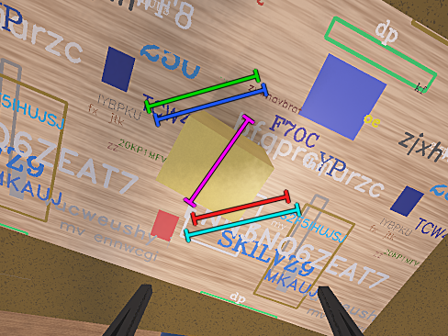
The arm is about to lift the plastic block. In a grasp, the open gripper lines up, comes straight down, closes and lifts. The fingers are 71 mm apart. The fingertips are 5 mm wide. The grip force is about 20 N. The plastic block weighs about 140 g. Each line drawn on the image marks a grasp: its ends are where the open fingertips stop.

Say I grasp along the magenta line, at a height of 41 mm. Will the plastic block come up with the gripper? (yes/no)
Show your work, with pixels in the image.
Open fingertips: (189, 202) and (248, 119)
Way in: clear.
The fingers overlap it by 23 mm from their tips.
Width at the pads: 43 mm
Once gripped, the pads press on it head-on.
Weight: about 140 g
Center of mass: (218, 161), 2 mm horizontally from the middle of where it's gripped
The pads can hold that.
Answer: yes
